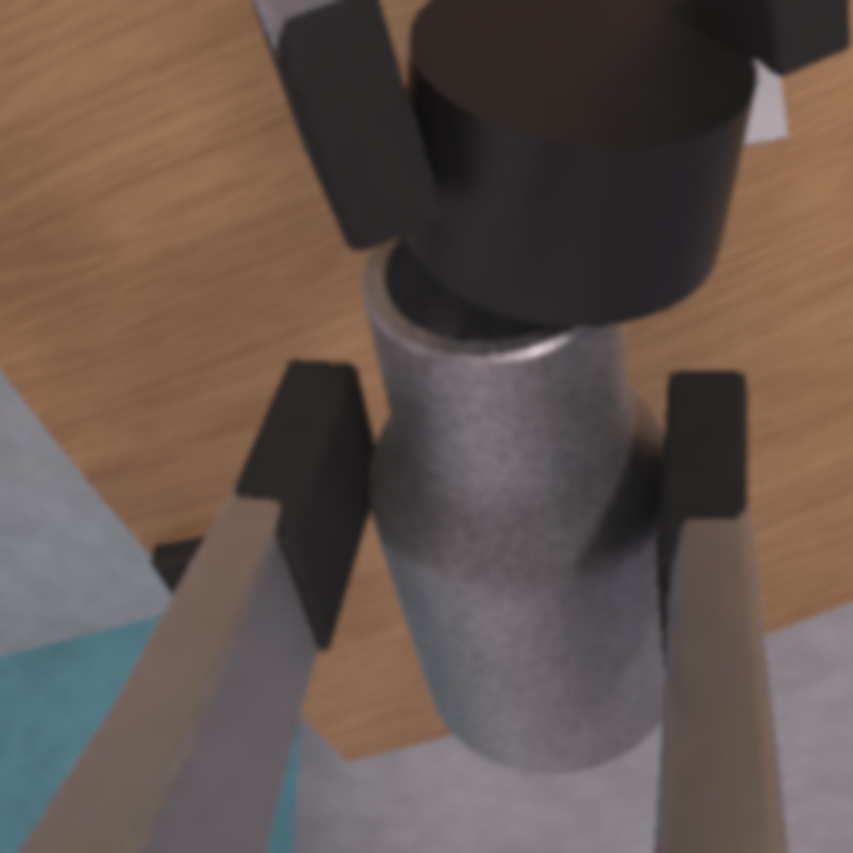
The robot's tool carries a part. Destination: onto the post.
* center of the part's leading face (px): (561, 219)
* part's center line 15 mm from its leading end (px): (578, 95)
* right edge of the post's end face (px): (613, 254)
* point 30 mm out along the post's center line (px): (459, 13)
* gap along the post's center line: 4.2 mm
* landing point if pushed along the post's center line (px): (563, 250)
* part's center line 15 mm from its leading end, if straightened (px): (552, 97)

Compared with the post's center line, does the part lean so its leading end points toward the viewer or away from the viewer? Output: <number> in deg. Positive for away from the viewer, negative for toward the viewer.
-1

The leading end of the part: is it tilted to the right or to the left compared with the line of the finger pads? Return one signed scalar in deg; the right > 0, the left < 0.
-16

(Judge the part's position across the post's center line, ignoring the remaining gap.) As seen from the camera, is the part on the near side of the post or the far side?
far

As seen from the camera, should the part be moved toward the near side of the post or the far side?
near

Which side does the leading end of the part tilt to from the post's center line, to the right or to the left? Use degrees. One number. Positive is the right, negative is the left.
-10
